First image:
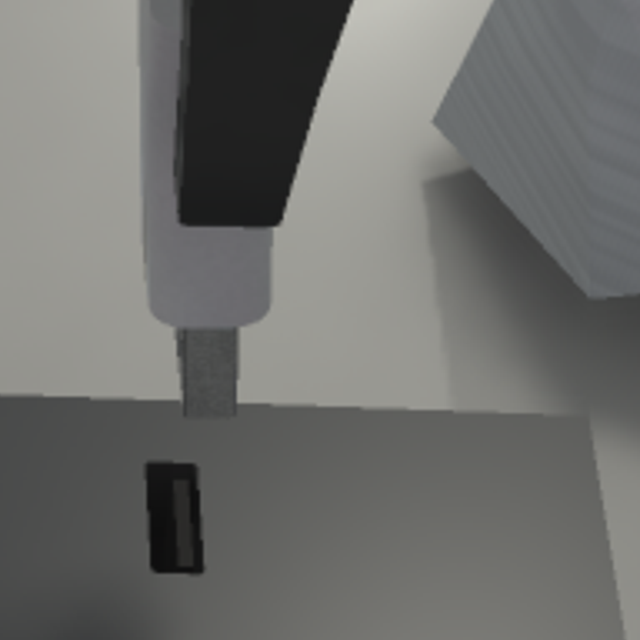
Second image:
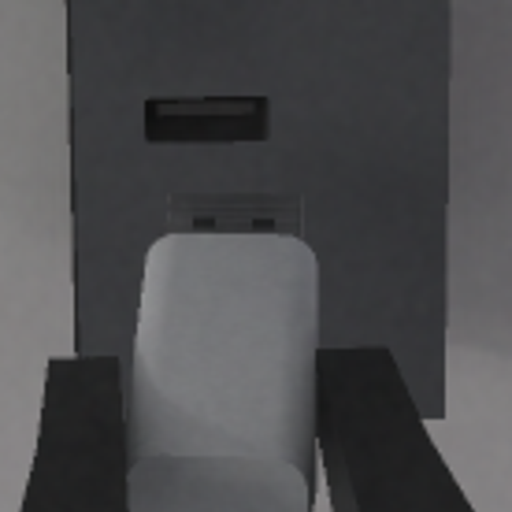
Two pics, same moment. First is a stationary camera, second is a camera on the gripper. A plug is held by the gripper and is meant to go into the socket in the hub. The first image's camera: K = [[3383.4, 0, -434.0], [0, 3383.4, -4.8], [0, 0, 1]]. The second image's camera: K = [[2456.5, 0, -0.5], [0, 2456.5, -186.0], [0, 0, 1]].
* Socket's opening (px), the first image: (174, 517)
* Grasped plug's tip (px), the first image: (205, 368)
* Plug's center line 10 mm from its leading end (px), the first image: (205, 286)
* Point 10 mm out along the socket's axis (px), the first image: (184, 452)
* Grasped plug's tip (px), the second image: (236, 214)
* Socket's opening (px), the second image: (206, 119)
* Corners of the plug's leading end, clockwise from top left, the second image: (169, 191), (302, 192), (303, 236), (171, 235)
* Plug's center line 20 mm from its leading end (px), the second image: (228, 331)
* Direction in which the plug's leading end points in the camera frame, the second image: [0.12, -0.34, 0.93]
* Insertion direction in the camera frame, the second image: [0.02, -0.25, 0.97]
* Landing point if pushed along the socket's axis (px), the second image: (218, 116)
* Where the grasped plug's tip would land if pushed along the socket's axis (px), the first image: (178, 528)
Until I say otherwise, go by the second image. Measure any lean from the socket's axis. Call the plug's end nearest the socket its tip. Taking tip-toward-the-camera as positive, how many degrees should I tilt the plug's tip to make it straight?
-4.2 degrees
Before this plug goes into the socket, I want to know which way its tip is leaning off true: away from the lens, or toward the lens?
Toward the lens
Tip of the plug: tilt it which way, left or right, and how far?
6.8° to the left
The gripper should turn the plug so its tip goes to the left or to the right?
So the tip goes to the left.
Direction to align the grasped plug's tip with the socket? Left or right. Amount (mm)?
1.2 mm left
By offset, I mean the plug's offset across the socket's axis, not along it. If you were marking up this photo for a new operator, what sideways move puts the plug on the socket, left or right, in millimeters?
Left, 1.2 mm
